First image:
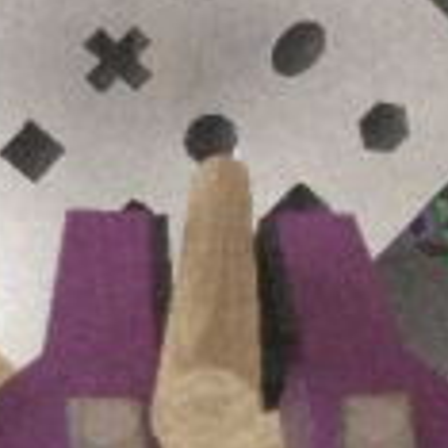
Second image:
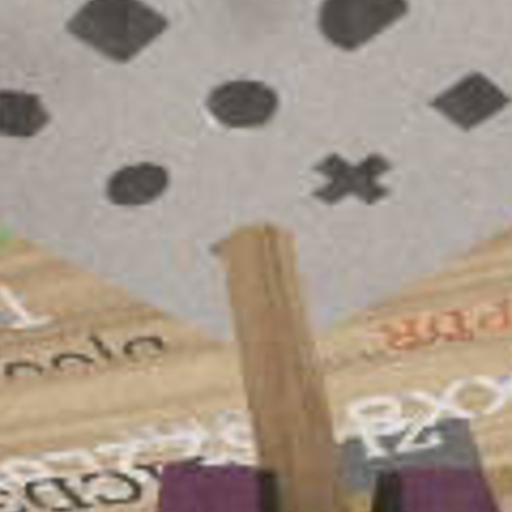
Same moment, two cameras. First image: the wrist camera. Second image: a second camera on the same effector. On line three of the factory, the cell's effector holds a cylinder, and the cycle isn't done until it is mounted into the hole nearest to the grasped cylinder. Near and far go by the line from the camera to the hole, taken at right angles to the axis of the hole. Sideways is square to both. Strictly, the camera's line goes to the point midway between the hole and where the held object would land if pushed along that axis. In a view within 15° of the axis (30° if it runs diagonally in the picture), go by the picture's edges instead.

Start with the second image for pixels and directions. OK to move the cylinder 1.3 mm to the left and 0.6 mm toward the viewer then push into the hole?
No. Swing the cylinder's rear end 8° to the left and 7° toward the viewer, pivoting on its tip. Then make that move, and push it straight in.
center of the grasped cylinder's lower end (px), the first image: [221, 184]
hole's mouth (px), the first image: [211, 141]
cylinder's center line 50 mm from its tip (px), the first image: [214, 306]
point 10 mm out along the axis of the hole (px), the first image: [219, 161]
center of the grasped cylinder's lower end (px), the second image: [257, 243]
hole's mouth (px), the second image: [242, 107]
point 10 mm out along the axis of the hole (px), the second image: [244, 166]
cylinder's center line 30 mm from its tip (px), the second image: [303, 487]
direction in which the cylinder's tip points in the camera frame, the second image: [-0.11, -0.81, 0.57]
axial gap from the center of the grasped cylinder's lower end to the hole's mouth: 21.3 mm
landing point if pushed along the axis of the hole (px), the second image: [252, 110]
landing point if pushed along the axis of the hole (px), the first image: [203, 138]
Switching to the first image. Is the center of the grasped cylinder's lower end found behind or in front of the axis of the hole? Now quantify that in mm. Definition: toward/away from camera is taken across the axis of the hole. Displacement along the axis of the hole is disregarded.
in front, 1.0 mm
